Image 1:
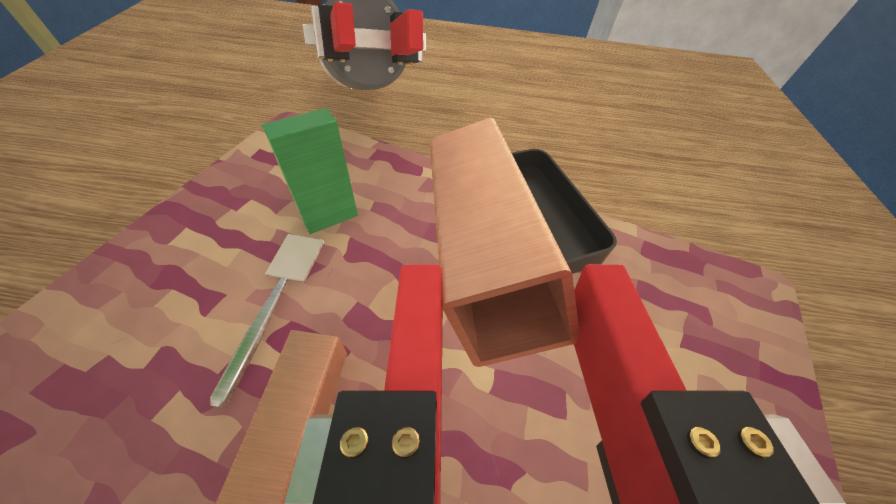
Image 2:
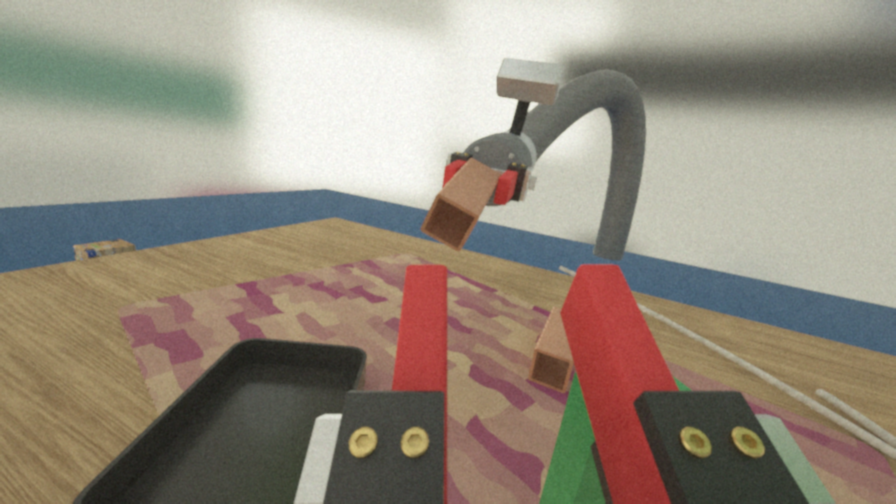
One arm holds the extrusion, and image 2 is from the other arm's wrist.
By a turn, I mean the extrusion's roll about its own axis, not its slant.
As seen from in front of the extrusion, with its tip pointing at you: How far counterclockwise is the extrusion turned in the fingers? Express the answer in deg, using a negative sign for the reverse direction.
-18
